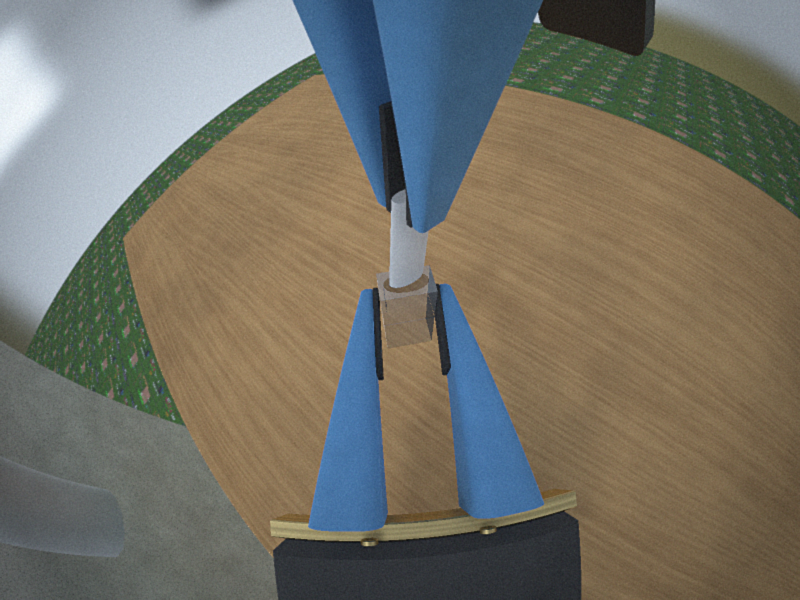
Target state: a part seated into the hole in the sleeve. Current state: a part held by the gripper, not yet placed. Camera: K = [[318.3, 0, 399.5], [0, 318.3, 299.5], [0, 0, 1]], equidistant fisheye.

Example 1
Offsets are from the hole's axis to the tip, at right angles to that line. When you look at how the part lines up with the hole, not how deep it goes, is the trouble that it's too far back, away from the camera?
Yes

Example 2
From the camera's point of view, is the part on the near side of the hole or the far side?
The far side.

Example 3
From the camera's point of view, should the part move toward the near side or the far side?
Toward the near side.

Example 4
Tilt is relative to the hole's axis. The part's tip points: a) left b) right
a

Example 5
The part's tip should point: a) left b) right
b

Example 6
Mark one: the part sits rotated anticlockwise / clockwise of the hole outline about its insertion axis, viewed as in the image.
anticlockwise

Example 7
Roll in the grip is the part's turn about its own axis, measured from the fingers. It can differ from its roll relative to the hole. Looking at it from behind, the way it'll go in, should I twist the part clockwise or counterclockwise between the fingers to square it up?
counterclockwise

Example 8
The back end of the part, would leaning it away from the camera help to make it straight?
No

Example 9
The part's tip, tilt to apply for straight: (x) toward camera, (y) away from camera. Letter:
y
